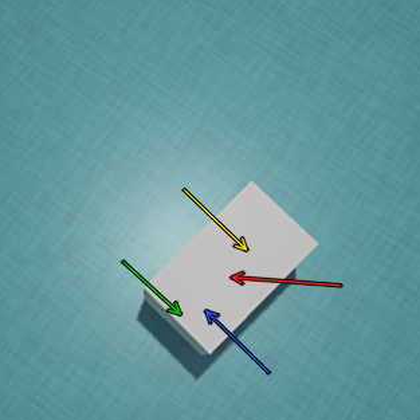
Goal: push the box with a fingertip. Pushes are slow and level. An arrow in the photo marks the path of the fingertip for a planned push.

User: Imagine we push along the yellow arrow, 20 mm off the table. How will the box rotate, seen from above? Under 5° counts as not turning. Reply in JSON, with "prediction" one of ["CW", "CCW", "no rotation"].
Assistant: {"prediction": "CW"}
